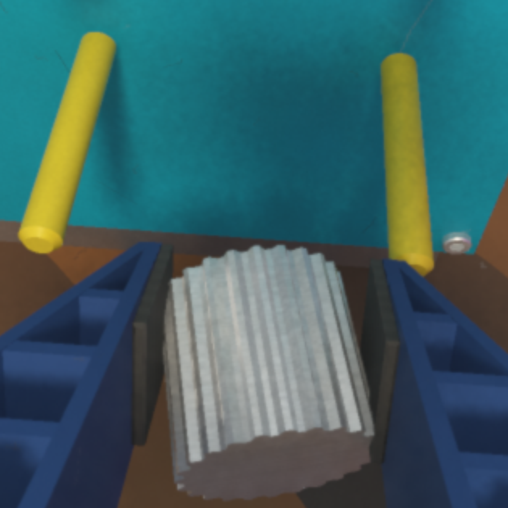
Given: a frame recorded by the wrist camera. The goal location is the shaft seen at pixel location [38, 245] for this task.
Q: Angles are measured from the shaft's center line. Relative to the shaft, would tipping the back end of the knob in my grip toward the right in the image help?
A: No
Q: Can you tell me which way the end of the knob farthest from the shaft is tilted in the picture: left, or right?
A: Right
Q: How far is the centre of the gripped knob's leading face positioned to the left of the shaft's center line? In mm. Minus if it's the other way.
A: -30
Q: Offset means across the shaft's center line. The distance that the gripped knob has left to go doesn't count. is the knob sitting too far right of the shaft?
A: yes
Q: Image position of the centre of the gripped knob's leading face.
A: (250, 294)
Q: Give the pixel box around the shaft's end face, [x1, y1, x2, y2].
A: [24, 237, 53, 253]
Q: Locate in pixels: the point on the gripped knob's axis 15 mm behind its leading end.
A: (268, 399)
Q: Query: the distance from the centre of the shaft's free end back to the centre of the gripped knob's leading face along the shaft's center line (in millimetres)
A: 6 mm
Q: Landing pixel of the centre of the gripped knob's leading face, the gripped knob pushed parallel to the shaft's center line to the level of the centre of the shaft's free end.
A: (253, 260)
